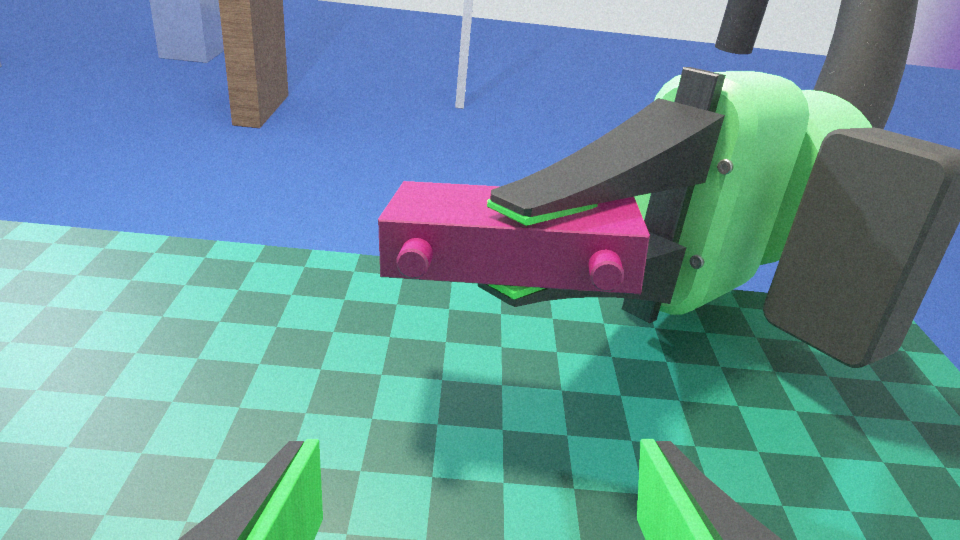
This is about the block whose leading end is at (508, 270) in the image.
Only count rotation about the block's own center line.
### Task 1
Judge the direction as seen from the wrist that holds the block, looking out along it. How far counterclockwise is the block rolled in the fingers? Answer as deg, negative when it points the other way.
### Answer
-6
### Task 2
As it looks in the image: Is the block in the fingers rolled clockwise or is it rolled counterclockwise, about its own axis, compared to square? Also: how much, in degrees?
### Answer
counterclockwise, 6°
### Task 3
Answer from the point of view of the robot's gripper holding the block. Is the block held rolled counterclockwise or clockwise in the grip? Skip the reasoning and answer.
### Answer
clockwise
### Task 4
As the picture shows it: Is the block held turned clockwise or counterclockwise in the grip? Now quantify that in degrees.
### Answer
counterclockwise, 6°
